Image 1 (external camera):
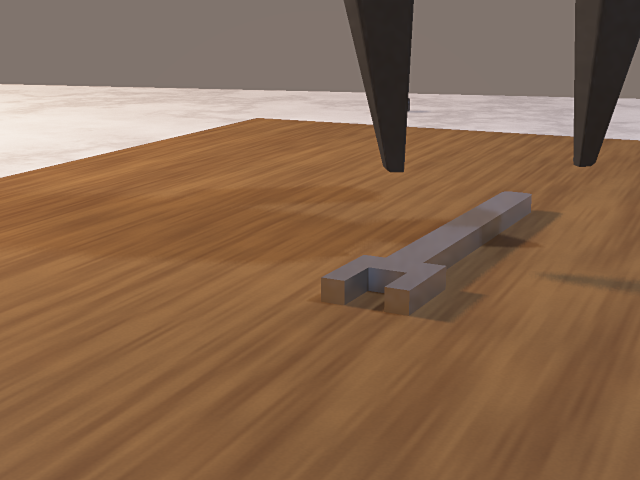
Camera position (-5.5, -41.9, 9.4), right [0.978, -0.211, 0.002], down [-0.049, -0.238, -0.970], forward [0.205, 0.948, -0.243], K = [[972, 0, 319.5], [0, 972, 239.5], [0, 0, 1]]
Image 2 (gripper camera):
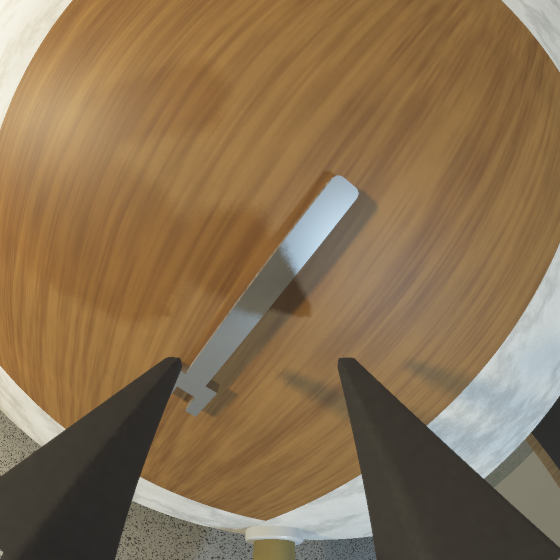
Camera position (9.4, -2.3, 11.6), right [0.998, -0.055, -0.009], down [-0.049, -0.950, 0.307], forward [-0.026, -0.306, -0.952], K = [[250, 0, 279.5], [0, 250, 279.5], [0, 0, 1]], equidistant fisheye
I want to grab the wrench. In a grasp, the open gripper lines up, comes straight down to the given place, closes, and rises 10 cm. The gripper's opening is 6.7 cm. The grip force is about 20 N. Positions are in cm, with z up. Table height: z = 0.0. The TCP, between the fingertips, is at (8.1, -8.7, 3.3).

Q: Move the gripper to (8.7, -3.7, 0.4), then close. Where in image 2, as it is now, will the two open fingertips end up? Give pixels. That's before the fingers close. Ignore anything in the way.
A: (195, 236) and (340, 231)

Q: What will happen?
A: It swings in the fingers, since they grip too far from its center of mass.

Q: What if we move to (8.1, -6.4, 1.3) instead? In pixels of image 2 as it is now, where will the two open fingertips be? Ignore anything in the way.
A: (185, 299) and (331, 297)
